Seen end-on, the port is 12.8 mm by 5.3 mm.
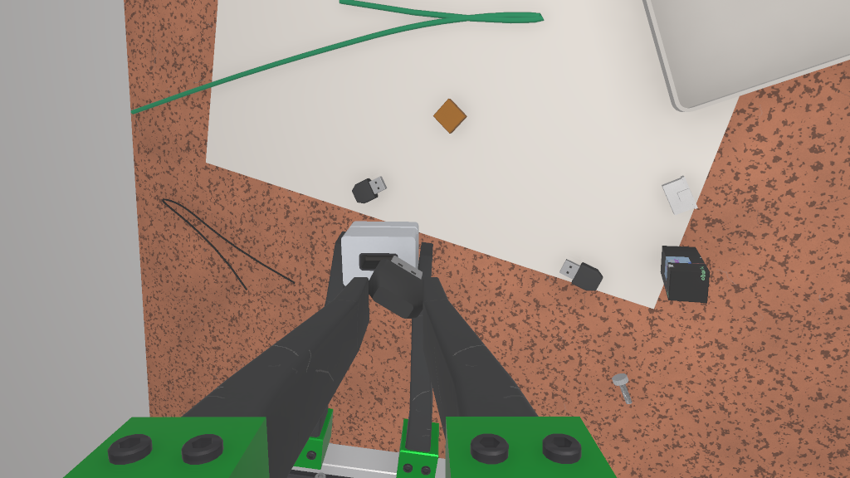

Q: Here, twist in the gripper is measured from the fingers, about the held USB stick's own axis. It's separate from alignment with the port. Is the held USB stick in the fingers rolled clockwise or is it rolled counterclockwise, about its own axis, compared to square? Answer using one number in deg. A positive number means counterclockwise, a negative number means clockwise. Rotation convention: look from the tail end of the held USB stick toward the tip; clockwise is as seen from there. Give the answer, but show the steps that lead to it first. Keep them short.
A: Across its tip, its midline runs from (391, 259) to (419, 277)
Square in the fingers, that would run from (389, 268) to (422, 269)
So it's rolled about 31° clockwise
So: -31
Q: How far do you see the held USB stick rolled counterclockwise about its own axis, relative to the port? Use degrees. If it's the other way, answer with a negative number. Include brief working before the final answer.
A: Across its tip, its midline runs from (391, 259) to (419, 277)
Matched to the port, that would run from (389, 268) to (422, 269)
So it's rolled about 31° clockwise
So: -31
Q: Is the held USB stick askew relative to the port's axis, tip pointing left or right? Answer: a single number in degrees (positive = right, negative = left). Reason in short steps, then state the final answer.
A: Tip at (405, 268)
30 mm back along its center line: (393, 301)
If it were straight, that would be at (397, 301)
The difference has a component of 4.2 px left
At about 3.32 px/mm, that's 4.2 / 3.32 = 1.3 mm
Its tail end leans asin(1.3 / 30) = 2° that way, so its tip points right
So: 2
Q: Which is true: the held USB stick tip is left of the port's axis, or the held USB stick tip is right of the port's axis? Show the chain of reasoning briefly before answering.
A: Tip at (405, 268), port at (378, 262)
Gap along the axis ≈ 1.4 mm
Pushed straight in, it lands at (405, 267)
Its miss has a component of 27.6 px right
Scale that way ≈ 2.77 px/mm
Offset = 27.6 / 2.77 = 10.0 mm
So: Right
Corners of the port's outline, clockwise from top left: (360, 254), (396, 255), (396, 269), (361, 268)
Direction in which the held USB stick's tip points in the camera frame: [0.08, -0.27, 0.96]
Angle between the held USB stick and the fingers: 8°
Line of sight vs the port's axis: 20°
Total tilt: 3°
